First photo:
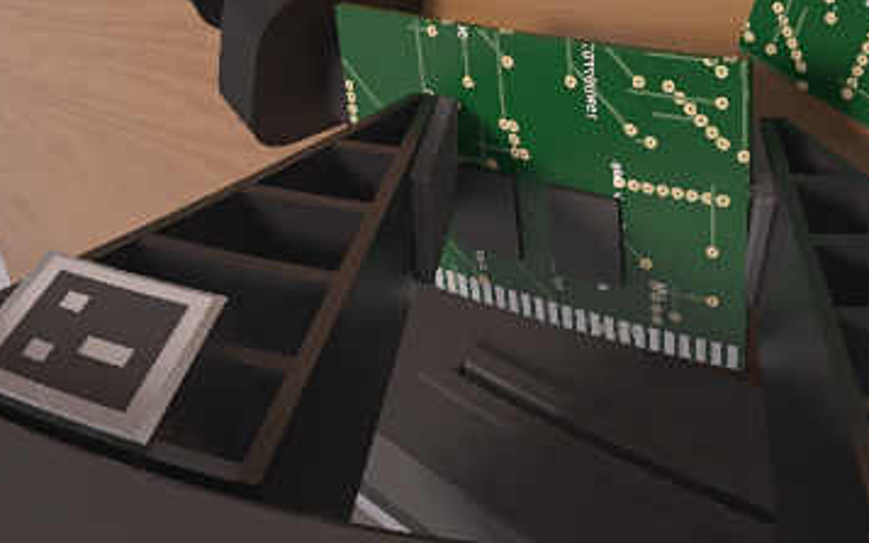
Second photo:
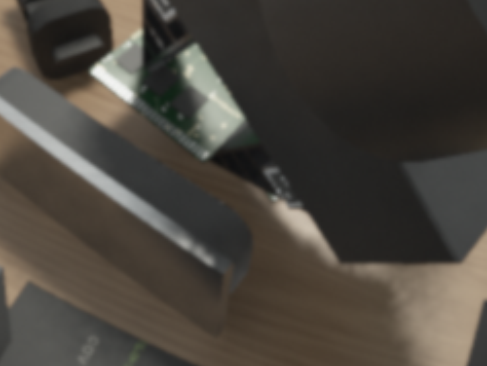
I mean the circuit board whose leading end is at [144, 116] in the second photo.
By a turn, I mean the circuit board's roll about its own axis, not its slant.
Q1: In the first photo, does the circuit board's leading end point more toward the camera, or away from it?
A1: Away
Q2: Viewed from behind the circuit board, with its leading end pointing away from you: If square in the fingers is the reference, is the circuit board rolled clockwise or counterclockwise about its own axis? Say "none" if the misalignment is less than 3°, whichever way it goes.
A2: Clockwise
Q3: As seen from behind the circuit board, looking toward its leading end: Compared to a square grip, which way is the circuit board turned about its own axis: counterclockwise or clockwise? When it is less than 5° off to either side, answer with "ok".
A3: Clockwise
